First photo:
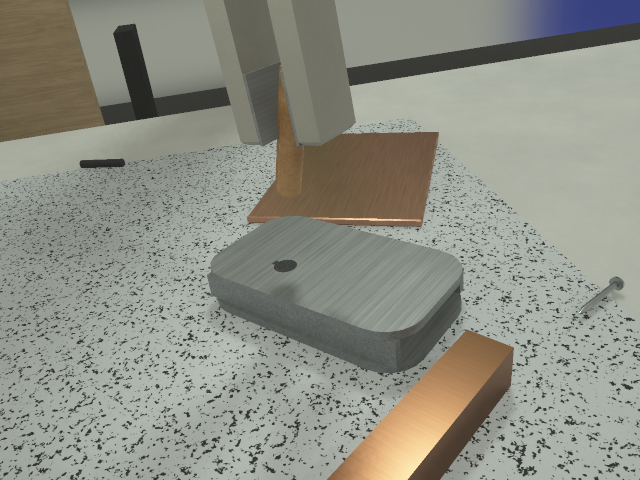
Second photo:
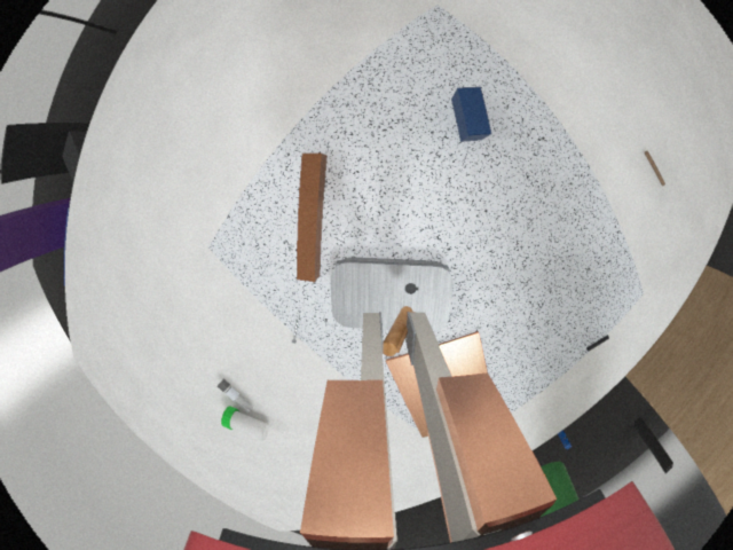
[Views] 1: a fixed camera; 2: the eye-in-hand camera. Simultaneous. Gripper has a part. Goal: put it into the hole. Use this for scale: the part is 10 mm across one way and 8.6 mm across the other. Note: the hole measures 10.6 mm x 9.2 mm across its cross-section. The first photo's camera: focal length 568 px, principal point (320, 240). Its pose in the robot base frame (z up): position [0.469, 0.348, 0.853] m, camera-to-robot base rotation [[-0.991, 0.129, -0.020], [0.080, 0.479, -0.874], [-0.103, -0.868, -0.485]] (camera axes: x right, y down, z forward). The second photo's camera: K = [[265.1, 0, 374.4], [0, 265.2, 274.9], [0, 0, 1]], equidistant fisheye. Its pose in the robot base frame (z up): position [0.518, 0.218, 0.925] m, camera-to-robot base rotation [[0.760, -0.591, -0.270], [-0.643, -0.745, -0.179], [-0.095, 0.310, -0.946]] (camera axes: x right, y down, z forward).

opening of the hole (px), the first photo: (285, 265)
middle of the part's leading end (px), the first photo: (289, 191)
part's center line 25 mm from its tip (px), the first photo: (292, 129)
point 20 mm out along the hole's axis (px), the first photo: (278, 220)
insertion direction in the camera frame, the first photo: [0.10, 0.87, 0.49]
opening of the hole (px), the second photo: (410, 288)
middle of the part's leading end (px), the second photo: (407, 311)
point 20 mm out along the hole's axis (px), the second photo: (411, 299)
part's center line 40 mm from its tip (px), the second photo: (391, 343)
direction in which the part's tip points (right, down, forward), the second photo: [0.31, -0.30, 0.90]
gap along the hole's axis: 30.3 mm
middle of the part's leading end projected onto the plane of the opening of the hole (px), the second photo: (406, 294)
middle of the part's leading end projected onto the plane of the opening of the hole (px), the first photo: (299, 261)
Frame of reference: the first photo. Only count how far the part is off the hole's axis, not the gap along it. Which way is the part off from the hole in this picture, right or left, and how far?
Right, 5.6 mm
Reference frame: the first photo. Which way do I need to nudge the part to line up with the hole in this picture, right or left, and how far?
Left, 5.6 mm
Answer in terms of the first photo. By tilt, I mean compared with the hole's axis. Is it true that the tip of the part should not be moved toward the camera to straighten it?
No
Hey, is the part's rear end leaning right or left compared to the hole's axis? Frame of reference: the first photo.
right
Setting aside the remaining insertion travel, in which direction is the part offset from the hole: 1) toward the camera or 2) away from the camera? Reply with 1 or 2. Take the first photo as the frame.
2
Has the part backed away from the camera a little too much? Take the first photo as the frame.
Yes
